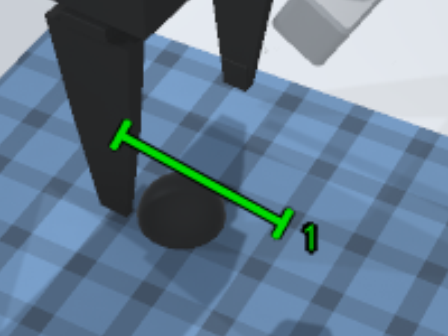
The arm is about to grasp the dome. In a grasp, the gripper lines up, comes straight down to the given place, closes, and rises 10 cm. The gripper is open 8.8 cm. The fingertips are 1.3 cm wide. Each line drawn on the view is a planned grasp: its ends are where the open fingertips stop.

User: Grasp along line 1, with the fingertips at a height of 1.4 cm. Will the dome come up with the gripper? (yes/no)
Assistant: no
